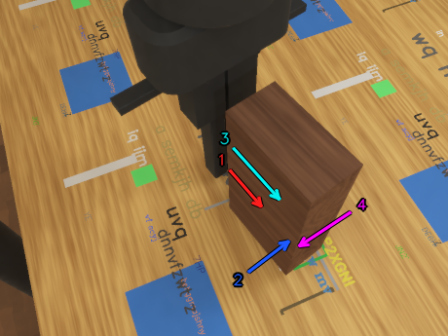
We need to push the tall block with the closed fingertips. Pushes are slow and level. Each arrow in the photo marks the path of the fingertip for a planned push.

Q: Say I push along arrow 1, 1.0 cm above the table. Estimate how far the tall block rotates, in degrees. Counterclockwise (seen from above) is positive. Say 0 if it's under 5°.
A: 0
